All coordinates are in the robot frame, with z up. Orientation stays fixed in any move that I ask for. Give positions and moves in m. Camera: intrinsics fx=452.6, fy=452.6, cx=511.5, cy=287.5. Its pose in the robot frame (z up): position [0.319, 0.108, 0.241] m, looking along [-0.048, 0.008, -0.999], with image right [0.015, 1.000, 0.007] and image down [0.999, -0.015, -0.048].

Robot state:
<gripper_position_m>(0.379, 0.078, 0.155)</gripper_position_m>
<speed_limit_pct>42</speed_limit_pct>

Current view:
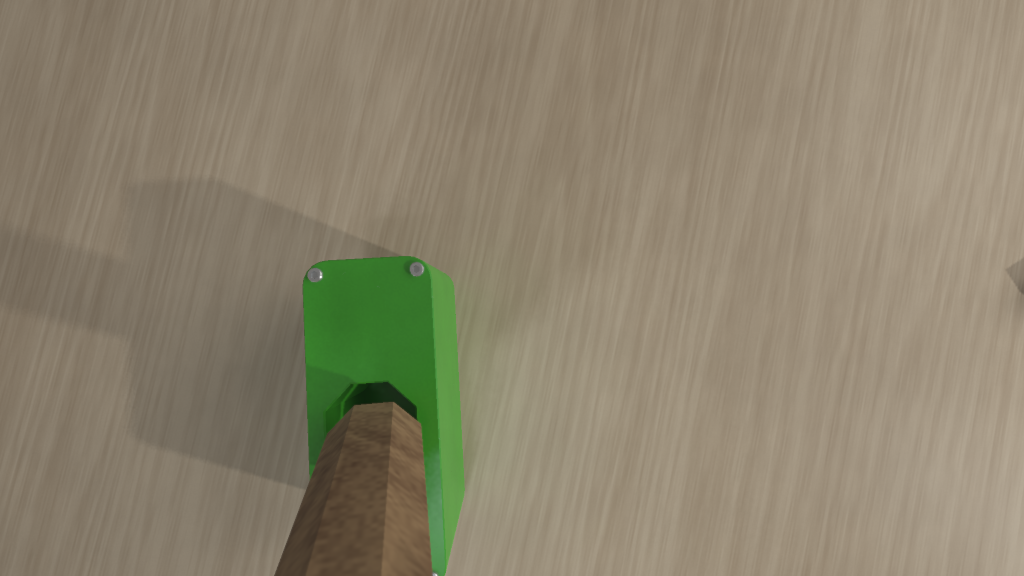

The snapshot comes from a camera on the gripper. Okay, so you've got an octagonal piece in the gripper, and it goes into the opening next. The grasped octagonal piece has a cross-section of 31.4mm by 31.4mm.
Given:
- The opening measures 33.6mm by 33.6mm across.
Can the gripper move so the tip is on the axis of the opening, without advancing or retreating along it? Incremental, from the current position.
(-0.004, -0.005, 0.000)
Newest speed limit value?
42%
